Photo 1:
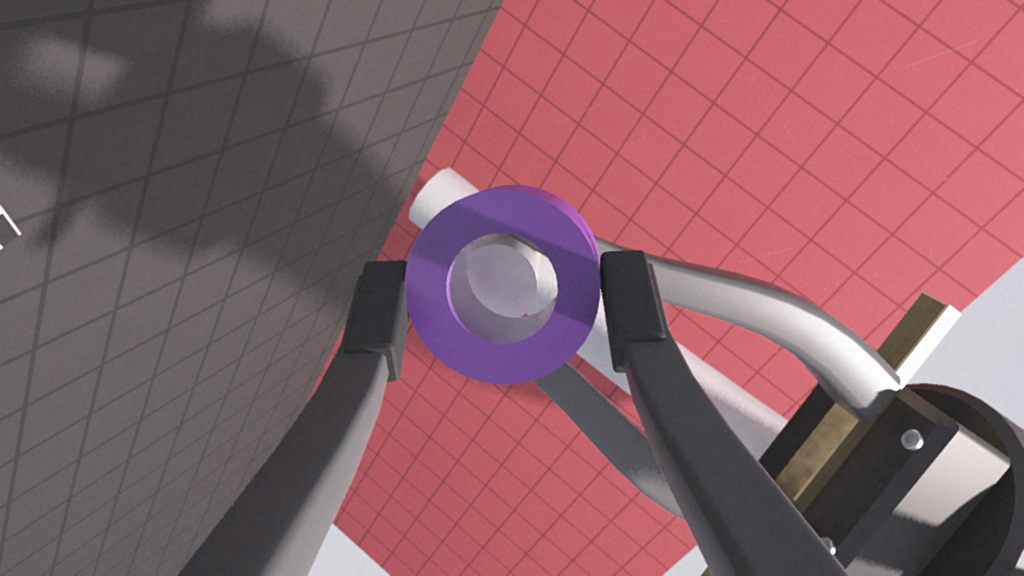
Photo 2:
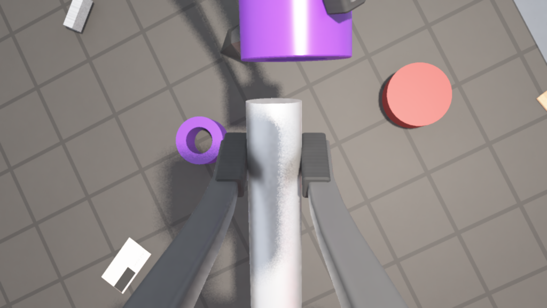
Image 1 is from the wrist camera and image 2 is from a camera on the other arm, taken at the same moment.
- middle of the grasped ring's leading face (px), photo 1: [514, 270]
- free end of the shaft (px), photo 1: [495, 285]
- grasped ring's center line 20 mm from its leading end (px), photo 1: [501, 288]
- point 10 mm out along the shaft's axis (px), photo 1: [492, 295]
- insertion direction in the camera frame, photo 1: [0.04, -0.18, 0.98]
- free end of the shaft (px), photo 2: [273, 100]
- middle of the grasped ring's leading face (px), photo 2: [295, 59]
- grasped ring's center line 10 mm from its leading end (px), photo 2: [295, 20]
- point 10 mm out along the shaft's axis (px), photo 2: [273, 63]
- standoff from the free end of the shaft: 11.0 mm
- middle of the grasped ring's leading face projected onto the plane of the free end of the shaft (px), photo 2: [296, 101]
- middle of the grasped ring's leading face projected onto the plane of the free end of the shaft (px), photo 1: [517, 260]
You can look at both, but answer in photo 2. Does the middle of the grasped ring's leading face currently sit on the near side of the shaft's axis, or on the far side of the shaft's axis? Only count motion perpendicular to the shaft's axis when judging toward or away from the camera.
near side
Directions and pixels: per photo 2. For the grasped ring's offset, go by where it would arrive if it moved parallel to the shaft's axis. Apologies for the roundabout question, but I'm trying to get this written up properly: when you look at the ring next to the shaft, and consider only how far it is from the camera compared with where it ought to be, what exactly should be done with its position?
Move it farther from the camera
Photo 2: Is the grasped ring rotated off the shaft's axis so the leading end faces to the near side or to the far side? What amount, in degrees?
near side, 3.5 deg
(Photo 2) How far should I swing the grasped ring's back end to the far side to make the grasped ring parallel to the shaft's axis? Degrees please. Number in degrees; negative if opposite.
-3.5
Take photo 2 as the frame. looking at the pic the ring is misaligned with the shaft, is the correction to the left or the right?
to the left
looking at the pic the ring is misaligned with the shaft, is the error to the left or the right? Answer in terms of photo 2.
to the right
